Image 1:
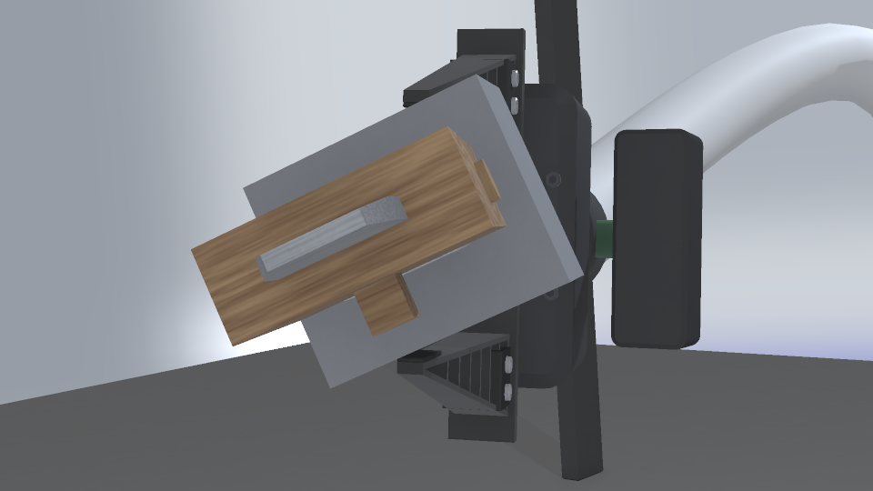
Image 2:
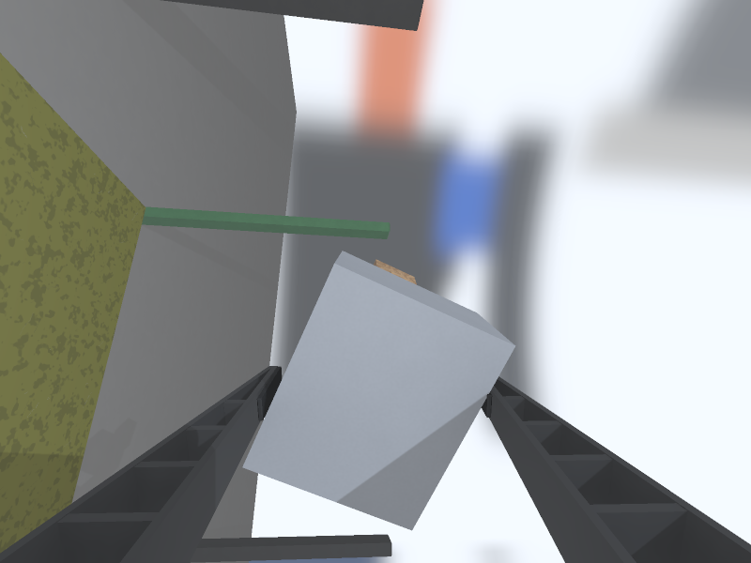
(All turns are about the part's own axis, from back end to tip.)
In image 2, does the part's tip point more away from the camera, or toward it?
away
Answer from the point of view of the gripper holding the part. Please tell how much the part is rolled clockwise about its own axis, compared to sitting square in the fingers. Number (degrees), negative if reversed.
26
